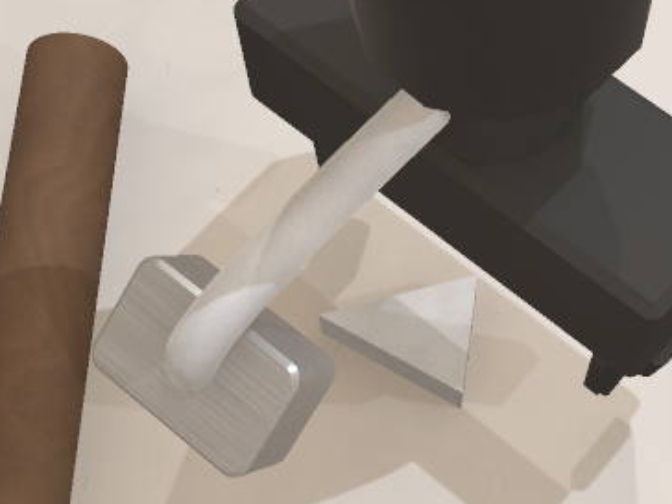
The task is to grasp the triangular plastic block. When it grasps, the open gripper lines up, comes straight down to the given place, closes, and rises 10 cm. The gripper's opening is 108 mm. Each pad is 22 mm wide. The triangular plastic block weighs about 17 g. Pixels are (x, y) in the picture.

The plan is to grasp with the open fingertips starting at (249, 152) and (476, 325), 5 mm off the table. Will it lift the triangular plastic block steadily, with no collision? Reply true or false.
false
